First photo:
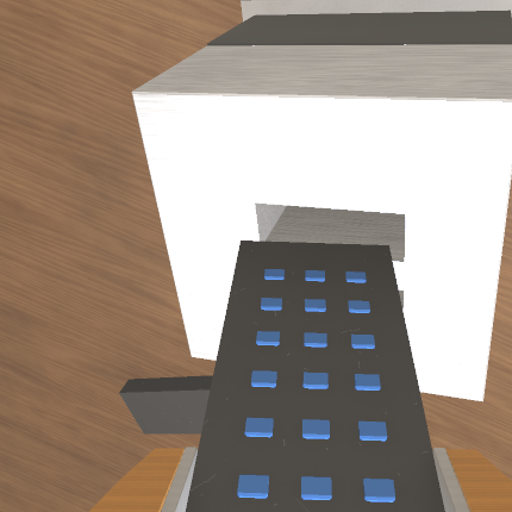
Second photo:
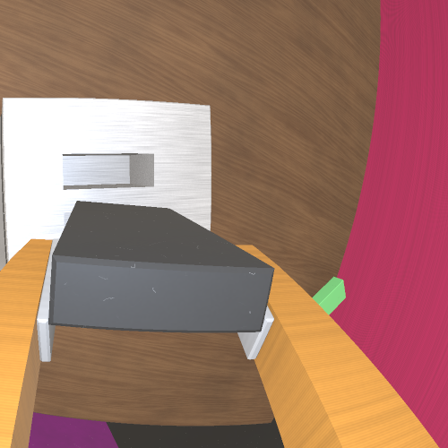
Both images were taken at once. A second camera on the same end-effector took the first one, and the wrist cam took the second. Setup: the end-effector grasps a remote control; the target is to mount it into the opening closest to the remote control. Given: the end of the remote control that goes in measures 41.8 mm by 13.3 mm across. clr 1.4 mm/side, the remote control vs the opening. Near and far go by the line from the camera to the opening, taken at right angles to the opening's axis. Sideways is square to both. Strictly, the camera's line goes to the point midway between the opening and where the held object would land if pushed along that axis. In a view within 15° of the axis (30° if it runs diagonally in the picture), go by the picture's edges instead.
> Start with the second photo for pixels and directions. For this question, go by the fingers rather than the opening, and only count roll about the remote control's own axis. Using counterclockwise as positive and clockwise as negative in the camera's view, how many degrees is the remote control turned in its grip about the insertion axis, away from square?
-2°
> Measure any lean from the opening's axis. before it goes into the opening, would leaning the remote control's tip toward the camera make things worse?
no
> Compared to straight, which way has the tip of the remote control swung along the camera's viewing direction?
Away from the camera
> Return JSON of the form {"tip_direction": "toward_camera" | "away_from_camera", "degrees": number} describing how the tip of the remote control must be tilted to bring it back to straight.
{"tip_direction": "toward_camera", "degrees": 13}
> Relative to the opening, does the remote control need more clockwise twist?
No.
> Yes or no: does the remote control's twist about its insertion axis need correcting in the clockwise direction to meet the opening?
No
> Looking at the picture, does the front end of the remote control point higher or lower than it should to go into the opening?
higher
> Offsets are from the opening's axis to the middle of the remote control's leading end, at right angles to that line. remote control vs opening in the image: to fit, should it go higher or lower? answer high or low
low
